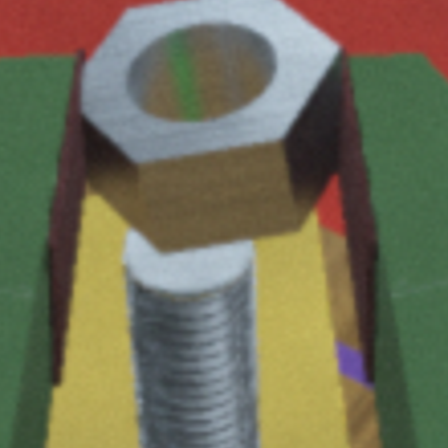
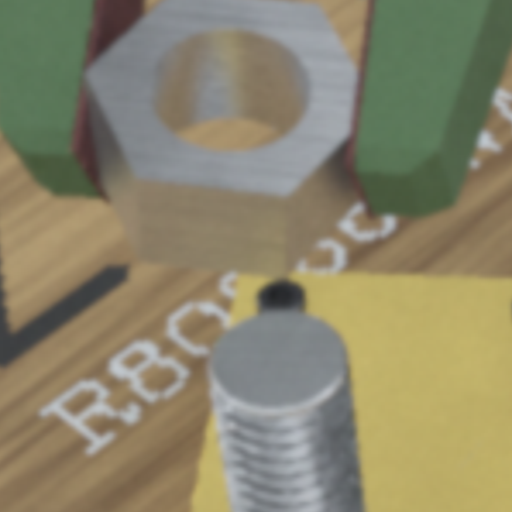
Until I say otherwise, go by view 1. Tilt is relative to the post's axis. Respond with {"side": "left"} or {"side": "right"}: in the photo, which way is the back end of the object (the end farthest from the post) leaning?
{"side": "left"}
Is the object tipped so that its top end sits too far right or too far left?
left
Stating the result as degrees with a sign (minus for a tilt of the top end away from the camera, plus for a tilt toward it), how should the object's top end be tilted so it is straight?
+6°
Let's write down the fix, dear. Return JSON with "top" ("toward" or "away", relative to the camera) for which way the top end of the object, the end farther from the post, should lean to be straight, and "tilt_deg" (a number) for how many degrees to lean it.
{"top": "toward", "tilt_deg": 6}
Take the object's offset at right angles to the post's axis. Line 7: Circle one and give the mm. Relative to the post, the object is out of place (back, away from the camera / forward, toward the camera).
Forward, toward the camera, 4.9 mm
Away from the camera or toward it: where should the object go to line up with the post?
Away from it
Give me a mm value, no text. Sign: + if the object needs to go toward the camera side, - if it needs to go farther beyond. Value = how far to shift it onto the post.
-4.9
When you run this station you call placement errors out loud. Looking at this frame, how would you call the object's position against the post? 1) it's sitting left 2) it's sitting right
2
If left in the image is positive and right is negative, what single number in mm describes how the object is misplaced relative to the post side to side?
-3.2 mm
